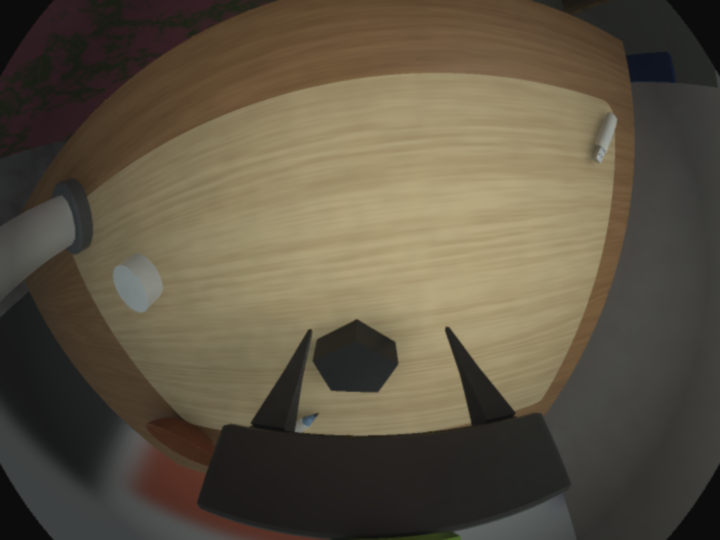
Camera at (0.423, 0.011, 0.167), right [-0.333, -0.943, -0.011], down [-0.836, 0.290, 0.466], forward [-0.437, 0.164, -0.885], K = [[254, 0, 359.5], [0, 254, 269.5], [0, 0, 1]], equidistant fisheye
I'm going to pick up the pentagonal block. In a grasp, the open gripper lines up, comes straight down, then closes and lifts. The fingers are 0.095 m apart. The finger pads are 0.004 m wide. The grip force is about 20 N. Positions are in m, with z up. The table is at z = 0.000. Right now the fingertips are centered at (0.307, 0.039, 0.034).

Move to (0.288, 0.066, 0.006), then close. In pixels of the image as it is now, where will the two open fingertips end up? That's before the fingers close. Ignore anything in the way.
(299, 332) and (410, 331)

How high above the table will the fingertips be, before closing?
0.006 m

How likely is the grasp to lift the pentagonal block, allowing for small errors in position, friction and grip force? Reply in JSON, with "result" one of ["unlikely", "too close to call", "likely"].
{"result": "unlikely"}

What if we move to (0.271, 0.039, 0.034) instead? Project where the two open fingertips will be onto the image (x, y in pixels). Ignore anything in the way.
(332, 363) and (450, 359)

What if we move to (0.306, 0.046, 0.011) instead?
(310, 315) and (430, 313)

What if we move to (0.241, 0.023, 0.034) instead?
(364, 381) and (470, 374)

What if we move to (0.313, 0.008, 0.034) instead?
(350, 313) and (484, 309)

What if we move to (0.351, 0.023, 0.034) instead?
(306, 272) and (459, 270)

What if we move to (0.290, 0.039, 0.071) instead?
(315, 386) and (461, 381)
